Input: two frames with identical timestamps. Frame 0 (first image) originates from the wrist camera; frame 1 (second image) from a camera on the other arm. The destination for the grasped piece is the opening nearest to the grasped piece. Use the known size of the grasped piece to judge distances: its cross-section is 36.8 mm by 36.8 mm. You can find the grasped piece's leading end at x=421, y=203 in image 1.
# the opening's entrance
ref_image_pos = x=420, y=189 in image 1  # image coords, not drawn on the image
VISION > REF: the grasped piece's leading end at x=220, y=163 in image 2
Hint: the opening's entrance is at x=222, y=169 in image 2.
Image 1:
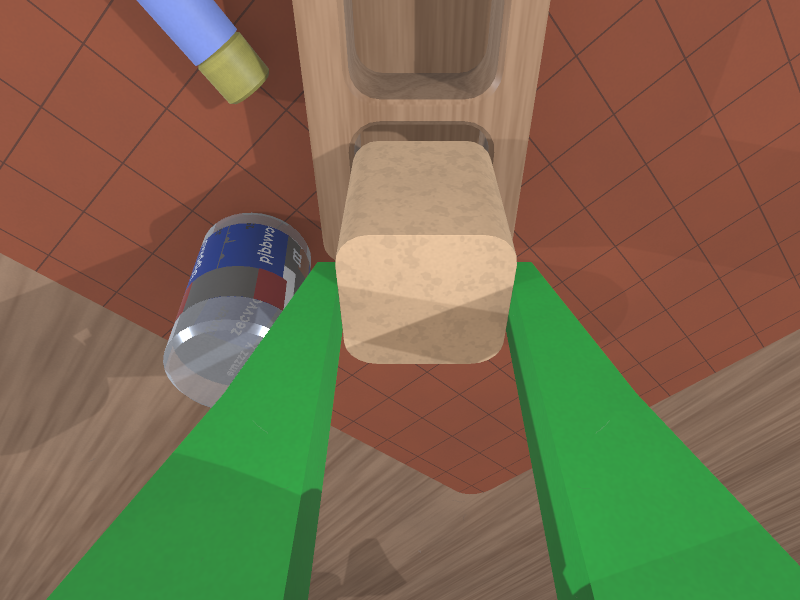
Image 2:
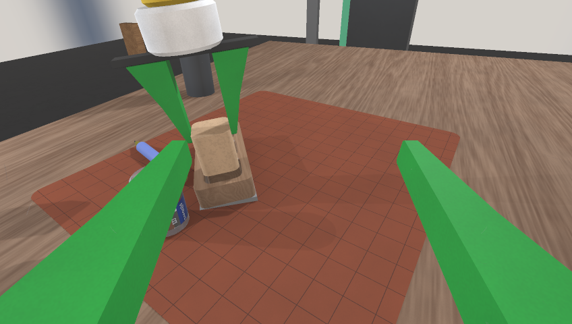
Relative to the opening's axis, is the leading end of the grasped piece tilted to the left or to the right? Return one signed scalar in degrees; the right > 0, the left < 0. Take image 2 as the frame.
0
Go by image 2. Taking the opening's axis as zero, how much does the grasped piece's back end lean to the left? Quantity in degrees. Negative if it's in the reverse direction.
0
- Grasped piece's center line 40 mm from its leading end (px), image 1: x=424, y=296
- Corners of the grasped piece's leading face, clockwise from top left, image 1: x=350, y=140, x=494, y=140, x=481, y=257, x=359, y=257
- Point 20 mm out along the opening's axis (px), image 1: x=422, y=226
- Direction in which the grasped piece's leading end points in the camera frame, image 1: [0.00, -0.66, 0.76]
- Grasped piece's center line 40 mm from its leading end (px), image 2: x=211, y=130
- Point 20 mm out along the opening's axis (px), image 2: x=218, y=154
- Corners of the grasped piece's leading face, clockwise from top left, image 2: x=203, y=158, x=236, y=151, x=239, y=169, x=203, y=177
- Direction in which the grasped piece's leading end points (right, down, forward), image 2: [0.11, 0.82, 0.56]
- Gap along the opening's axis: 0.79 cm
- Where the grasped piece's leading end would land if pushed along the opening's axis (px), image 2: x=222, y=169
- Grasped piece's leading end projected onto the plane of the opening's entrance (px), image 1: x=420, y=189
